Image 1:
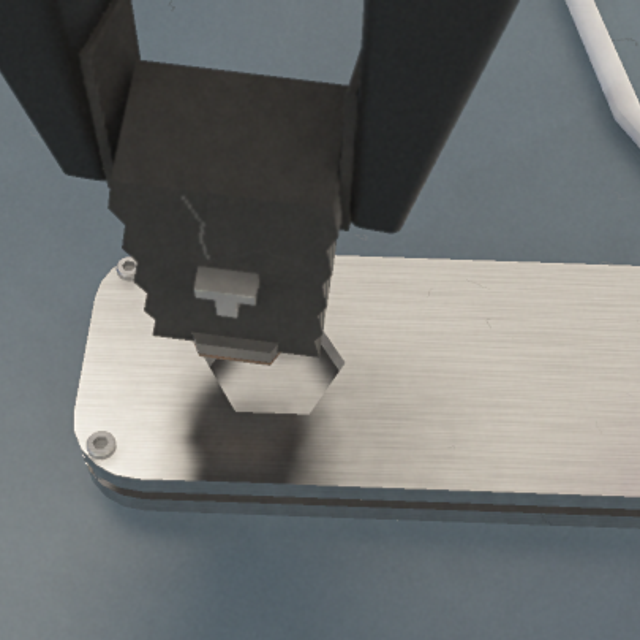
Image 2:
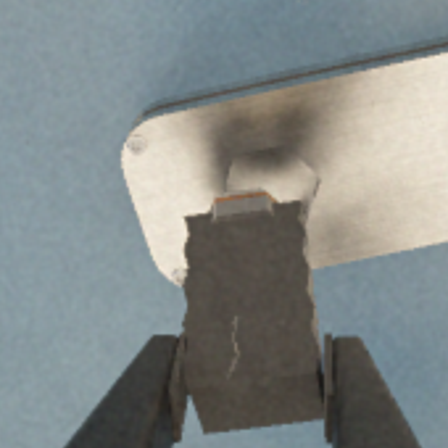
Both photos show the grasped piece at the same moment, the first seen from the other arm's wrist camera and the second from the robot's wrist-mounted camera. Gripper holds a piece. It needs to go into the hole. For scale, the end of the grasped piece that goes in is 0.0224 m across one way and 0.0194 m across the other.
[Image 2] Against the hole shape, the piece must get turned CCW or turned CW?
CCW
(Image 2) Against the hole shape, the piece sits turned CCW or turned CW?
CW
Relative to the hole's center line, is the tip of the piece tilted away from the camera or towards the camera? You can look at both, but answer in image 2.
towards
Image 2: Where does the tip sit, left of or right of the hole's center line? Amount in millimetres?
5.2 mm left
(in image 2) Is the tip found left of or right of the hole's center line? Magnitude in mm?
5.2 mm left
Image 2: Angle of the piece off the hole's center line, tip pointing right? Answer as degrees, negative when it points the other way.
-5
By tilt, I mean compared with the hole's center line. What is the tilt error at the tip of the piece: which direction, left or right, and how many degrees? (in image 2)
Left, 5°
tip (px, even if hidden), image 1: (244, 314)
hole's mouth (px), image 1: (274, 360)
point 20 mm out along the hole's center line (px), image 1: (275, 287)
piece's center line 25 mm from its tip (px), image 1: (239, 247)
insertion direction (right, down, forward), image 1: [-0.02, 0.55, 0.83]
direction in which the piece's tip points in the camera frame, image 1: [-0.01, 0.31, 0.95]
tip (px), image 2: (246, 212)
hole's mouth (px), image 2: (270, 190)
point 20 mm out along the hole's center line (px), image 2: (269, 230)
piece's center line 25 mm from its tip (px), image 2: (251, 294)
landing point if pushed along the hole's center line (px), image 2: (248, 190)
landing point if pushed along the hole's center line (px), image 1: (245, 353)
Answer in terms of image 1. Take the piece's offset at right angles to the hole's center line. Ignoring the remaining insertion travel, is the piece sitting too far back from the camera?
Yes.
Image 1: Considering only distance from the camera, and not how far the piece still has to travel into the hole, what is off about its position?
It is too far from the camera
